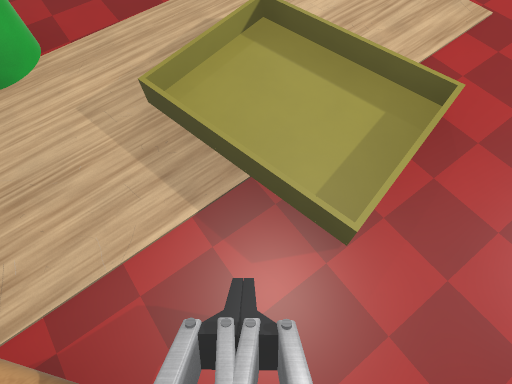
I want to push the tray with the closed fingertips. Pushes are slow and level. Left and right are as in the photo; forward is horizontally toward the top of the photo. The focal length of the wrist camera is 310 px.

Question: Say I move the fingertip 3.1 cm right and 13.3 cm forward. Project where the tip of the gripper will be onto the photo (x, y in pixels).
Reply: (289, 106)

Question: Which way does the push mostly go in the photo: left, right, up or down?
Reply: up

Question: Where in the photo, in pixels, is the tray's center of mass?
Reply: (296, 99)

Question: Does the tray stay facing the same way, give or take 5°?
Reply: Yes.
